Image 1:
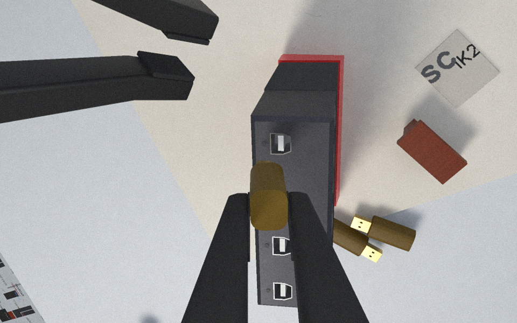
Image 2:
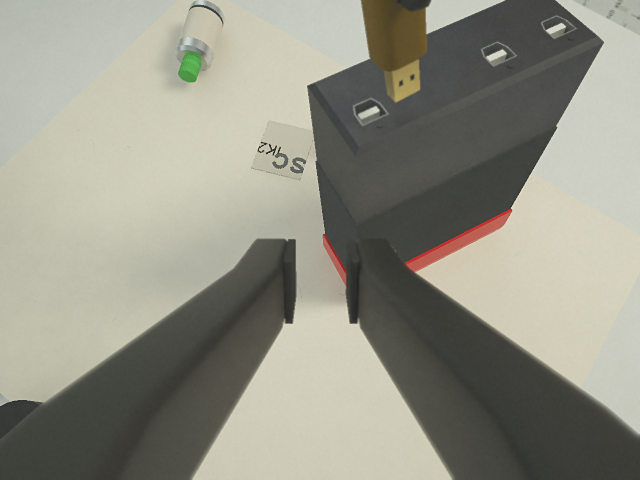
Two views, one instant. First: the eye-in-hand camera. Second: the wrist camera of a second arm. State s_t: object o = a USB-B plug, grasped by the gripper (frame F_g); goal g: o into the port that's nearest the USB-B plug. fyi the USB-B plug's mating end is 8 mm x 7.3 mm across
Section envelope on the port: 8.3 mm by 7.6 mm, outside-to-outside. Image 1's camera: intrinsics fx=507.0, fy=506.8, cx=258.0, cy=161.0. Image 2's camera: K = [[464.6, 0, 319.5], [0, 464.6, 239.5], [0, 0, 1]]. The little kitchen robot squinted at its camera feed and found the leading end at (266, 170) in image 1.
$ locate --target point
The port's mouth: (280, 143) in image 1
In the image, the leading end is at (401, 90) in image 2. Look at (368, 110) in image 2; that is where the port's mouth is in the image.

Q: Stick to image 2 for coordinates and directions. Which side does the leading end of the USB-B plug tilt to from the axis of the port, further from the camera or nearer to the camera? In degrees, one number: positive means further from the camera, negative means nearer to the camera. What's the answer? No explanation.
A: -5
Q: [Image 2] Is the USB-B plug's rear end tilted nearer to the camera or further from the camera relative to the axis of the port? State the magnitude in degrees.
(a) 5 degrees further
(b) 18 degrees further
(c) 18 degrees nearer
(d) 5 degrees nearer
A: a
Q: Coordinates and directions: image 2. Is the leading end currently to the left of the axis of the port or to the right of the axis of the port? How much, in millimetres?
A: right, 9.0 mm
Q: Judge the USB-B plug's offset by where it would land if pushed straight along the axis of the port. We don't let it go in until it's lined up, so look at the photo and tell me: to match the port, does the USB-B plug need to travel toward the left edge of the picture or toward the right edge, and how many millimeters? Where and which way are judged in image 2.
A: Toward the left edge, 9.0 mm
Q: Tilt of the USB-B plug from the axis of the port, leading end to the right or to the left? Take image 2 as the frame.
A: right
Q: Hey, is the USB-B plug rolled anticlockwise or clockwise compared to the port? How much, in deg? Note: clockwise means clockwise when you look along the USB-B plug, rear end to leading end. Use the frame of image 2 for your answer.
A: 0 degrees
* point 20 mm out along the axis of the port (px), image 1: (274, 162)
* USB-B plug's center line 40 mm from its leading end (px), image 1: (268, 210)
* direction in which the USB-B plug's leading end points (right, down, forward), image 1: [-0.01, -0.30, 0.96]
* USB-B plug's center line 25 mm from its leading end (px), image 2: (393, 7)
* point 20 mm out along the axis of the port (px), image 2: (370, 58)
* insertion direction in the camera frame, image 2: [0.07, 0.45, 0.89]
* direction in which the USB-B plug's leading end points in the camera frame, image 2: [0.22, 0.53, 0.82]
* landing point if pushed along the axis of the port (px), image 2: (398, 111)
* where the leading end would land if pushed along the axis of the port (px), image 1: (269, 161)
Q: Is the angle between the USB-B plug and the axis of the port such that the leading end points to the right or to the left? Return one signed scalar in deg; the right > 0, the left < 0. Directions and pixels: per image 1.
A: -7
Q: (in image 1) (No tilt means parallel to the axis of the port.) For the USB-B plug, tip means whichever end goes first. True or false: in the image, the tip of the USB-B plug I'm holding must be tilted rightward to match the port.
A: True
